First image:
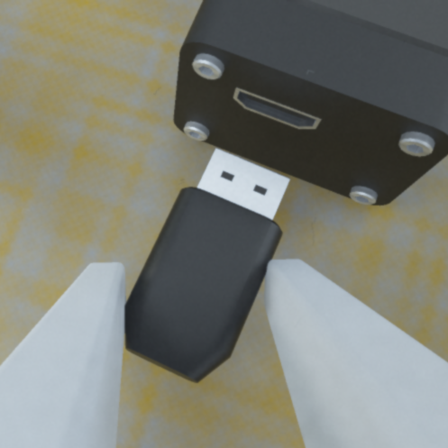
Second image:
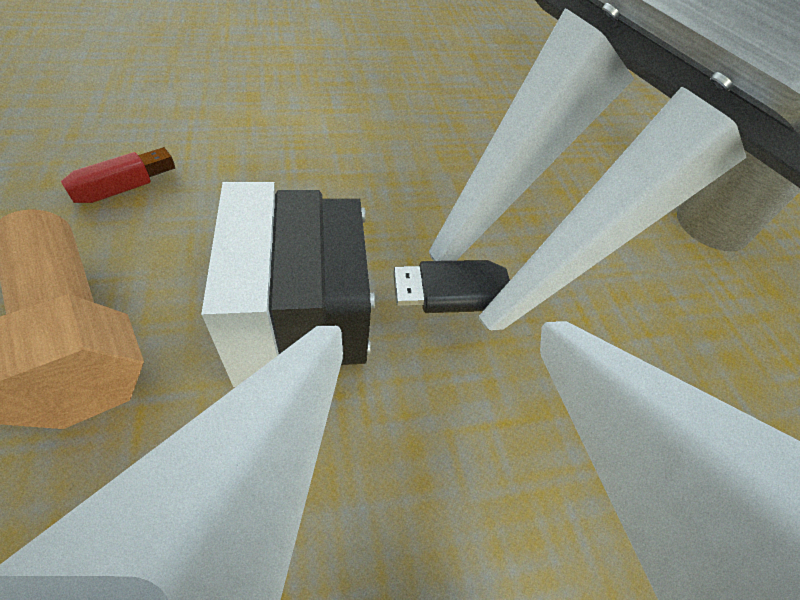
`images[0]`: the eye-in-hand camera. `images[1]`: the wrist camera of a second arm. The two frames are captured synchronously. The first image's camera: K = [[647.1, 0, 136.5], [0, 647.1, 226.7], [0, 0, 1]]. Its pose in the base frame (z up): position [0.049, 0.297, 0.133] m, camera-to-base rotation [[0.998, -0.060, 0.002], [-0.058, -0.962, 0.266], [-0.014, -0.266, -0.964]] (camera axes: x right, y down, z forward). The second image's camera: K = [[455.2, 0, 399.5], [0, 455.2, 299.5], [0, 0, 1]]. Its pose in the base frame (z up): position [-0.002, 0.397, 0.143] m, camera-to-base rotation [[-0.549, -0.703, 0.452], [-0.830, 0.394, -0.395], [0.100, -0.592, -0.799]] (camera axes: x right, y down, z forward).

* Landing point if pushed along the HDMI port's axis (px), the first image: (270, 118)
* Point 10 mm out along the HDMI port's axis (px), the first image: (255, 159)
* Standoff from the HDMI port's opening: 10.3 mm
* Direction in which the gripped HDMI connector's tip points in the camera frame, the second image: [-0.99, 0.03, -0.10]
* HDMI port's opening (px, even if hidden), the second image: (364, 282)
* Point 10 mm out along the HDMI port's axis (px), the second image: (395, 281)
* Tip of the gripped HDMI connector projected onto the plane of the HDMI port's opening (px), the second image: (364, 288)
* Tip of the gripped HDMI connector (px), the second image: (395, 287)
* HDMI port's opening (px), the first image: (275, 110)
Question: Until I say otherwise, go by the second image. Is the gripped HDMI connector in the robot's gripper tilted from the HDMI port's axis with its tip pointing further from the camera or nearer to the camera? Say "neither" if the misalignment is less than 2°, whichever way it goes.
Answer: Further
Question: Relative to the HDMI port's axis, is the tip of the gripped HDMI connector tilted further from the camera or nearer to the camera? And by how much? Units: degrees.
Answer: 3.0° further
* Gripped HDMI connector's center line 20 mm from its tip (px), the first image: (206, 265)
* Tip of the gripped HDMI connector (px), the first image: (251, 167)
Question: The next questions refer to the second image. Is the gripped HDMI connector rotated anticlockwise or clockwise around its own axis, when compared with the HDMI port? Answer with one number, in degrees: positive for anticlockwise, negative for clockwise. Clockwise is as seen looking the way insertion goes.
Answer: 1.2
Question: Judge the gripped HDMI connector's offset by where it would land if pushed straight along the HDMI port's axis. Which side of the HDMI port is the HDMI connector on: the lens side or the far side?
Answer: the far side
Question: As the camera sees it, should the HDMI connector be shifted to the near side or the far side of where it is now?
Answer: the near side
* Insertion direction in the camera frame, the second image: [-0.99, 0.04, -0.15]
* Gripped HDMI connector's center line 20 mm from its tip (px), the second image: (454, 285)
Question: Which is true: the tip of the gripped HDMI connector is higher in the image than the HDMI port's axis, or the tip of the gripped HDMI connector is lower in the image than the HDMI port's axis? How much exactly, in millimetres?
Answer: 2.1 mm lower
